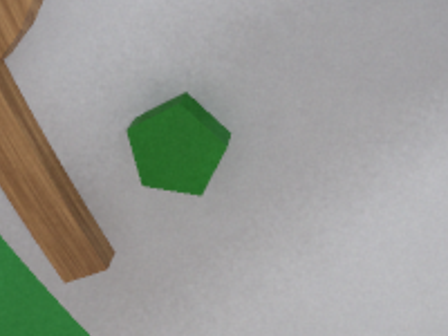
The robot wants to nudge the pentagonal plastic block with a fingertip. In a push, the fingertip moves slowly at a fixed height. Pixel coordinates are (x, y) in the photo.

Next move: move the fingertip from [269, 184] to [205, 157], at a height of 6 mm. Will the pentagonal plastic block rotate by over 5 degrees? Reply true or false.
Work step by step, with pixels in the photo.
In the photo, it goes mostly left.
The center of mass is at [178, 146].
The push's line passes through the center of mass.
Pushing left, through the center of mass, slides it with almost no turn.
Answer: false
